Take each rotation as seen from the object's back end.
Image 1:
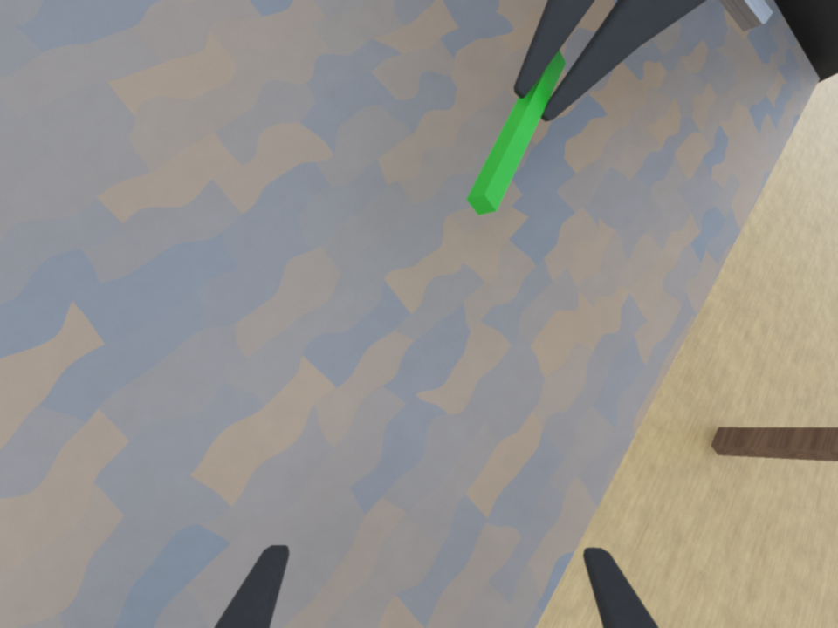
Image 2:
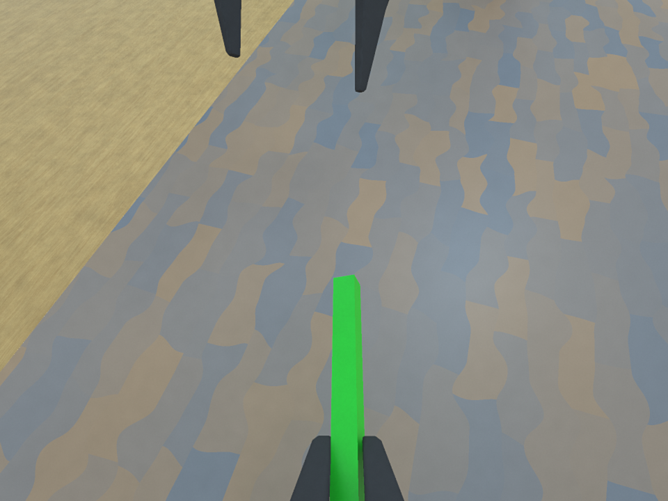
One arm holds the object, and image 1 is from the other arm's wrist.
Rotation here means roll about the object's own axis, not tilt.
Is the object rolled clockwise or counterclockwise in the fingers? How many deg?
17.3 deg counterclockwise

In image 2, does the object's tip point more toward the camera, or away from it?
away

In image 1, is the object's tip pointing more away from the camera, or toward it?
toward
